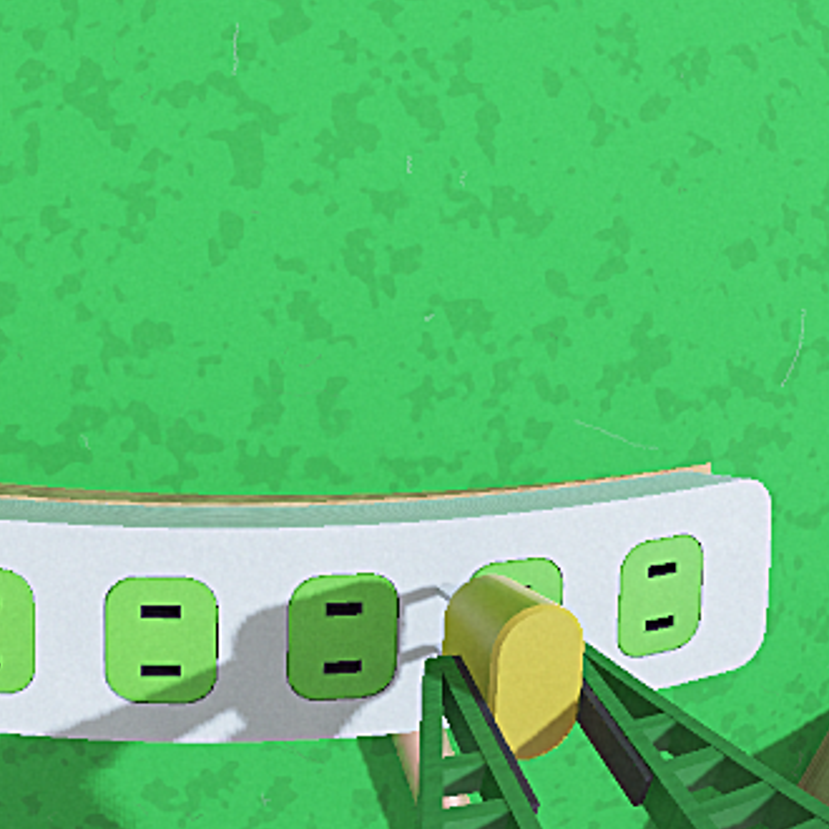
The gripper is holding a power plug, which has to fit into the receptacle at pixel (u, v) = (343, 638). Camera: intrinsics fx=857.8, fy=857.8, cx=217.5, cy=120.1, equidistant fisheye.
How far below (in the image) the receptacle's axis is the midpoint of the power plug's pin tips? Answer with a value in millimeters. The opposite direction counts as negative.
-3.2

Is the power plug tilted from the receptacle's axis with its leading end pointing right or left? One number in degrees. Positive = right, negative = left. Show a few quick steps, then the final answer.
Leading end at (449, 617)
30 mm back along its center line: (506, 661)
If it were straight, that would be at (502, 662)
The difference has a component of 4.0 px right
At about 5.68 px/mm, that's 4.0 / 5.68 = 0.7 mm
Its tail end leans asin(0.7 / 30) = 1° that way, so its leading end points left
Final answer: -1

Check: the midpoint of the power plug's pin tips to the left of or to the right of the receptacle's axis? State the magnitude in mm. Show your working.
Leading end at (449, 617), receptacle at (343, 638)
Gap along the axis ≈ 2.3 mm
Pushed straight in, it lands at (446, 614)
Its miss has a component of 103.3 px right
Scale that way ≈ 4.94 px/mm
Offset = 103.3 / 4.94 = 20.9 mm
Final answer: Right, 20.9 mm
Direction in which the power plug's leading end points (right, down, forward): [-0.06, 0.29, 0.96]
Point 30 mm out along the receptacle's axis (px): (375, 690)
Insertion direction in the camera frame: [-0.04, 0.28, 0.96]
